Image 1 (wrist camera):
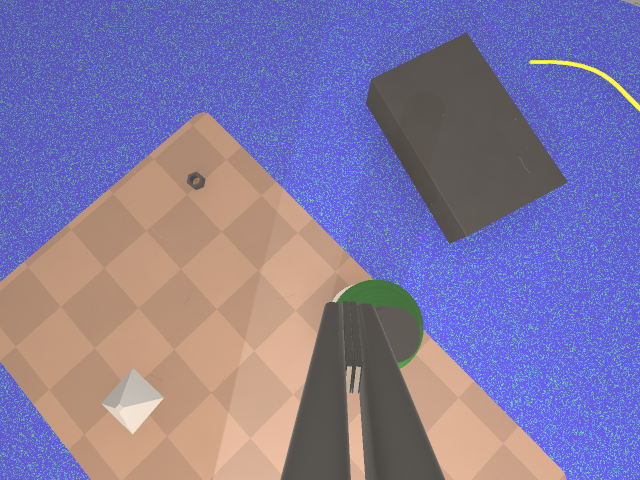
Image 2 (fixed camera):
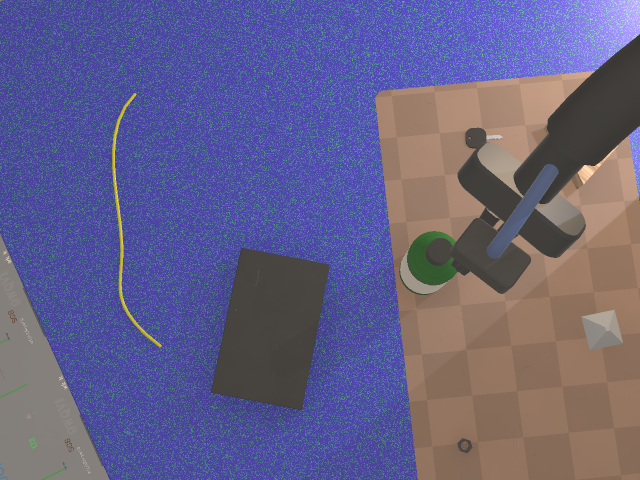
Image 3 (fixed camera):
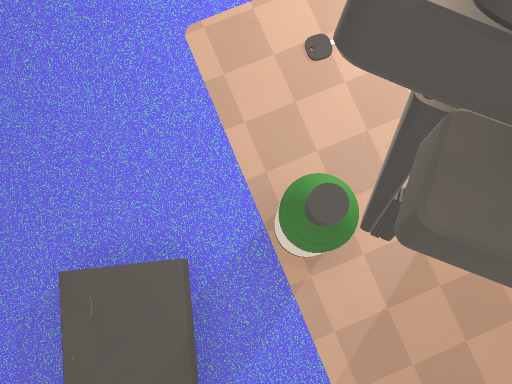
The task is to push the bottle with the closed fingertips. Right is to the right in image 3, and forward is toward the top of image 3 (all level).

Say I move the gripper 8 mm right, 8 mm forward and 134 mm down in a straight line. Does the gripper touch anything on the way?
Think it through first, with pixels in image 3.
Path of the gripper's tip: (375, 229) to (347, 233)
Height above the table: 219 mm to 85 mm
After 82 mm, a finger hits the bottle at (346, 221).
Answer: Yes
